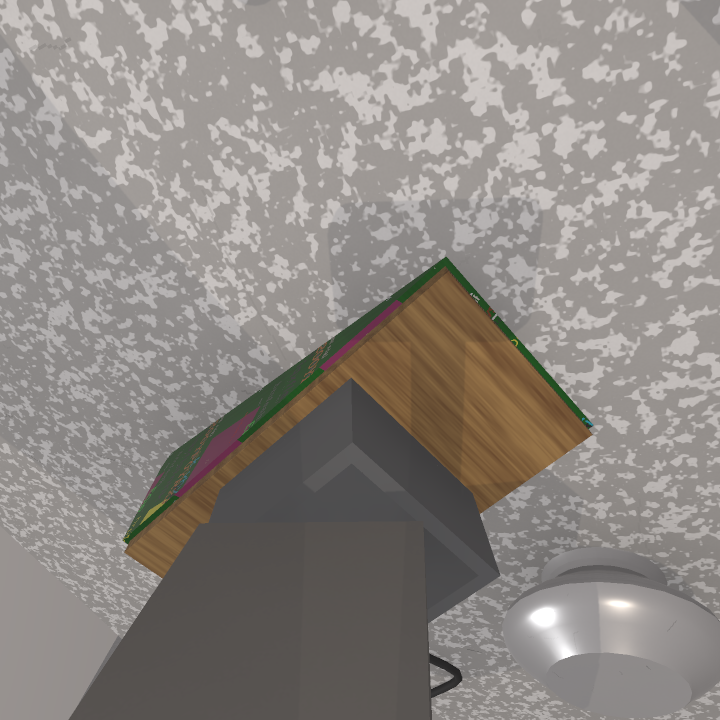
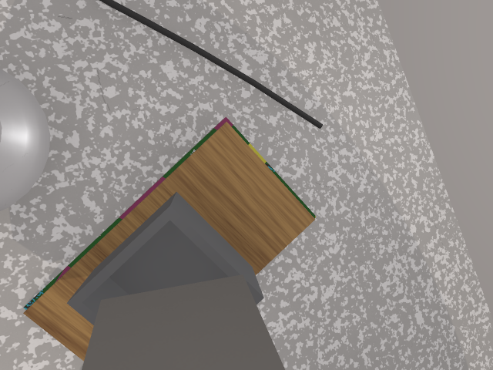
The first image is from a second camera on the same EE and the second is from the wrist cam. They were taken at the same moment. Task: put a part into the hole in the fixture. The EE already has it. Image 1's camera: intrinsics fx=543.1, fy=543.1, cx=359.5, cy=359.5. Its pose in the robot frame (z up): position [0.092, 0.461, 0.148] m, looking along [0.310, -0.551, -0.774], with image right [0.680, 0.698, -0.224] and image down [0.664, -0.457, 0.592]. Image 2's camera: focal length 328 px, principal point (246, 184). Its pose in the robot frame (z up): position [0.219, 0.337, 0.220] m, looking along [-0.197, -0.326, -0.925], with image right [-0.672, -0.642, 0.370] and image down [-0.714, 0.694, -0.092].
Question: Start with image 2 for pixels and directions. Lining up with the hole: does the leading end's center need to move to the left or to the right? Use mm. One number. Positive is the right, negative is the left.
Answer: -7.8
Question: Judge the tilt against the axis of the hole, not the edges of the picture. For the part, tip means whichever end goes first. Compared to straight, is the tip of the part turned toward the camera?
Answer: Yes
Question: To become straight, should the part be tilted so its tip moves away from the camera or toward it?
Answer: It should be tilted so its tip moves away from the camera.
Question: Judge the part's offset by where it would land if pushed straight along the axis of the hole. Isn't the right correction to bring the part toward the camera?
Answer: Yes
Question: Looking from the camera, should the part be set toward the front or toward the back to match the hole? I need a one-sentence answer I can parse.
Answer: It should be set toward the front.
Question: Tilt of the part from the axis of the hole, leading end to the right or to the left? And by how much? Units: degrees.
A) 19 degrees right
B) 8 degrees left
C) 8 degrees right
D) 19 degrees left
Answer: B
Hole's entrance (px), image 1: (347, 574)
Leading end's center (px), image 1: (319, 615)
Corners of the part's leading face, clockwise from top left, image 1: (200, 522), (423, 520), (431, 703), (230, 698)
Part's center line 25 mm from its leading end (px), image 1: (298, 708)
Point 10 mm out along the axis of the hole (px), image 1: (347, 603)
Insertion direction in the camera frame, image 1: [-0.02, -0.40, 0.91]
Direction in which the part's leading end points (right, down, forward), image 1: [0.09, -0.28, 0.96]
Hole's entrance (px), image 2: (169, 300)
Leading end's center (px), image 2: (182, 342)
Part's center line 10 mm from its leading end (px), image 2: (184, 362)
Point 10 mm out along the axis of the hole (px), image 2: (167, 312)
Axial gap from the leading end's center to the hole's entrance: 20.4 mm
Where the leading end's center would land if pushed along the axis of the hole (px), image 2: (184, 314)
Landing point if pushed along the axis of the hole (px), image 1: (322, 554)
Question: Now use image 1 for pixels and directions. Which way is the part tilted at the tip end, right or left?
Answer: Right
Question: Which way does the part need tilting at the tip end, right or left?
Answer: Left
